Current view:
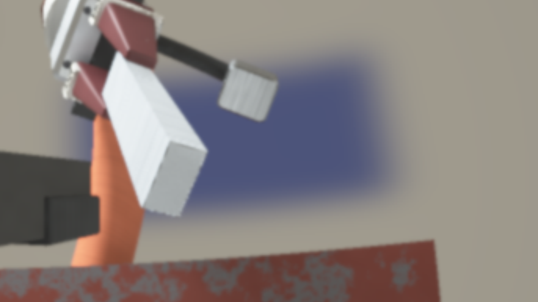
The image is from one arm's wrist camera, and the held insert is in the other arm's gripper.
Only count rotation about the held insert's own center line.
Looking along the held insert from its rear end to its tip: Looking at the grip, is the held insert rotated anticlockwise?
No
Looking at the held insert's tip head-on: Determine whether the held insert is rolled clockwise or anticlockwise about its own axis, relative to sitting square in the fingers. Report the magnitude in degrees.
Anticlockwise, 2 degrees
